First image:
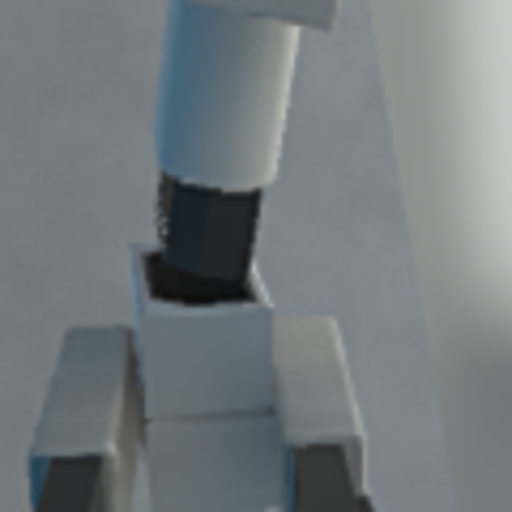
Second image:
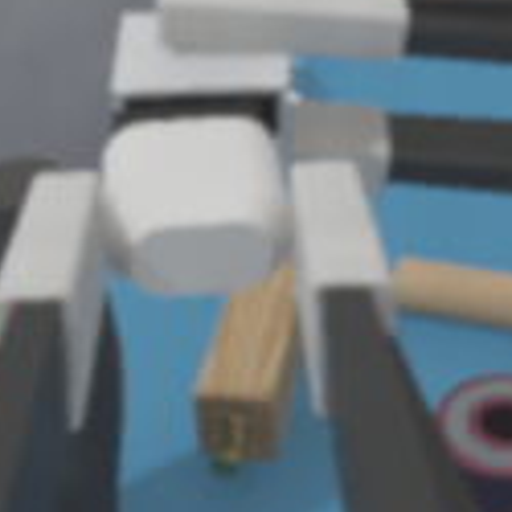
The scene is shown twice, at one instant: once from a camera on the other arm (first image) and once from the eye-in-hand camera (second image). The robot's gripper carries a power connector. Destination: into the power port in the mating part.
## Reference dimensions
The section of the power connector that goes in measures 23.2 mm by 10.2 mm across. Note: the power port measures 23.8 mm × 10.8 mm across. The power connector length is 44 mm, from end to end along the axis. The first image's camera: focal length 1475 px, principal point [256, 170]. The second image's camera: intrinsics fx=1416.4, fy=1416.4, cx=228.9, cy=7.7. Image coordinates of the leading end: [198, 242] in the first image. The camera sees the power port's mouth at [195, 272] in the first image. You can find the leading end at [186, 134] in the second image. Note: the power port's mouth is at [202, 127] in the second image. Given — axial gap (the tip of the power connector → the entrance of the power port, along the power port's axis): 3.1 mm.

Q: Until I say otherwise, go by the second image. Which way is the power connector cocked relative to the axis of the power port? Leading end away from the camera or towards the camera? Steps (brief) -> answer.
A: If it were straight, the power connector would be seen about 32° from end-on
It's seen about 22° from end-on
Its tail end leans 32 - 22 = 10° towards the camera, so its leading end points away from the camera
Answer: Away
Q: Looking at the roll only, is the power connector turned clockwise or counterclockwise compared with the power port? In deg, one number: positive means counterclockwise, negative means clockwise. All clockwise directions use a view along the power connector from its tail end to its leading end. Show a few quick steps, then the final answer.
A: Across its leading end, its midline runs from [114, 139] to [258, 128]
Matched to the power port, that would run from [114, 139] to [258, 128]
So it's rolled about 0°
Answer: 0
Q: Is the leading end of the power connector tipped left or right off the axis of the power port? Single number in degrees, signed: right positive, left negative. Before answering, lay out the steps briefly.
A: Leading end at [186, 134]
30 mm back along its center line: [196, 214]
If it were straight, that would be at [180, 246]
The difference has a component of 14.5 px right
At about 7.06 px/mm, that's 14.5 / 7.06 = 2.1 mm
Its tail end leans asin(2.1 / 30) = 4° that way, so its leading end points left
Answer: -4
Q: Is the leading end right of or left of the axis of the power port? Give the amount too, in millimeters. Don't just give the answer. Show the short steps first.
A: Leading end at [186, 134], power port at [202, 127]
Gap along the axis ≈ 3.1 mm
Pushed straight in, it lands at [187, 123]
Its miss has a component of 15.7 px left
Scale that way ≈ 6.12 px/mm
Offset = 15.7 / 6.12 = 2.6 mm
Answer: Left, 2.6 mm
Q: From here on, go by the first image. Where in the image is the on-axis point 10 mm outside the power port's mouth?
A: [191, 195]
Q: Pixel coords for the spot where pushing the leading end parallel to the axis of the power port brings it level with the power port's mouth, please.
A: [199, 265]
